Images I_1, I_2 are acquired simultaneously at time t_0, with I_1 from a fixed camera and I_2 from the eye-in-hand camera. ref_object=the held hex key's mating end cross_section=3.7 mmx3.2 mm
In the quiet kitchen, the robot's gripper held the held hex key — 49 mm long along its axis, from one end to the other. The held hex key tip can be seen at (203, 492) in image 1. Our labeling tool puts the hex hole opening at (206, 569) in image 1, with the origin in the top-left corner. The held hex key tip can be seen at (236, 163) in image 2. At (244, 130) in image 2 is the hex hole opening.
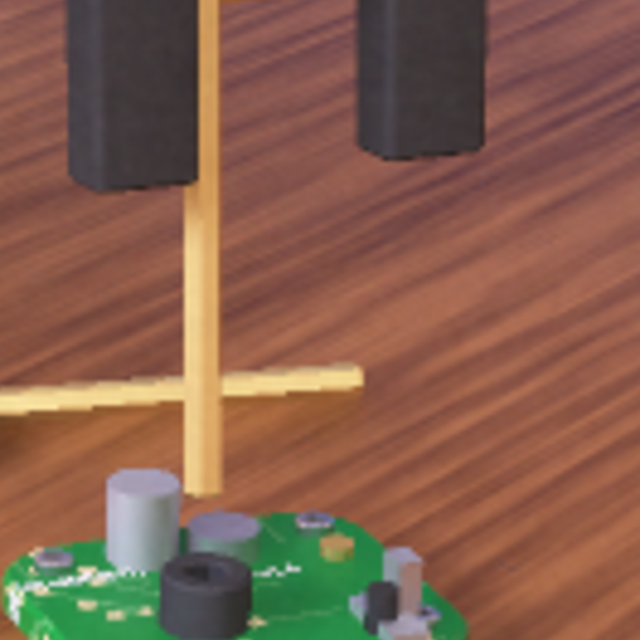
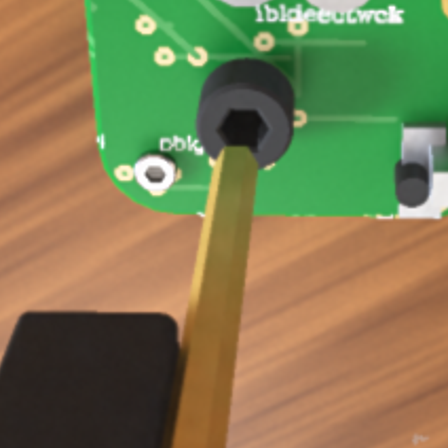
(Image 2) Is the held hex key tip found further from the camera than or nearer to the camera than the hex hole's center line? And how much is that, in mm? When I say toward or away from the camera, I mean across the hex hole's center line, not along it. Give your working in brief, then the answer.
Image 2: tip at (236, 163), hex hole at (244, 130)
Image 1: tip at (203, 492), hex hole at (206, 569)
Let g be the gap along the axis, d the offset away from image 2's camera, and s the offset to the right in image 2
s ≈ -0.3 mm
In image 2 it looks 2.8 mm out along the axis: 0.47 g + 0.88 d = 2.8
In image 1 it looks 7.2 mm out along the axis: 0.91 g - 0.39 d + 0.12 s = 7.2
Solving: g = 7.6 mm, d = -0.9 mm
Final answer: Nearer, 0.9 mm
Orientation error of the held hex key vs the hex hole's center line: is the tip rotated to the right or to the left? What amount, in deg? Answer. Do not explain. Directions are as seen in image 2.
Right, 1°
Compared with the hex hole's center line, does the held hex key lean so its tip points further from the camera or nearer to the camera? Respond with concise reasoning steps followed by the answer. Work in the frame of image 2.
If it were straight, the held hex key would be seen about 29° from end-on
It's seen about 23° from end-on
Its rear end leans 29 - 23 = 6° nearer to the camera, so its tip points further from the camera
Final answer: Further
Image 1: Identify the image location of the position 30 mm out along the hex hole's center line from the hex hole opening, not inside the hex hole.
(218, 267)
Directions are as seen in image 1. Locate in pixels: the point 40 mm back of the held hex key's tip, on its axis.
(201, 65)
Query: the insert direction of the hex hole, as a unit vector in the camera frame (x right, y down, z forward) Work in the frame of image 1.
[-0.03, 0.89, 0.45]
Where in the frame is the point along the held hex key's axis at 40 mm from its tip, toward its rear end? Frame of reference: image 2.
(196, 430)
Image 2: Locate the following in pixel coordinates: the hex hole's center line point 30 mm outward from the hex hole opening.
(221, 328)
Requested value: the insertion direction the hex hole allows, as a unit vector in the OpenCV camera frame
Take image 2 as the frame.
[0.02, -0.59, 0.81]
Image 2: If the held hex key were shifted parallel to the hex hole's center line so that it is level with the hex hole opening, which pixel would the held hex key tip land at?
(241, 121)
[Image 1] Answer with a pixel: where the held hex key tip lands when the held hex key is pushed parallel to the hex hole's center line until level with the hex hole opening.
(200, 566)
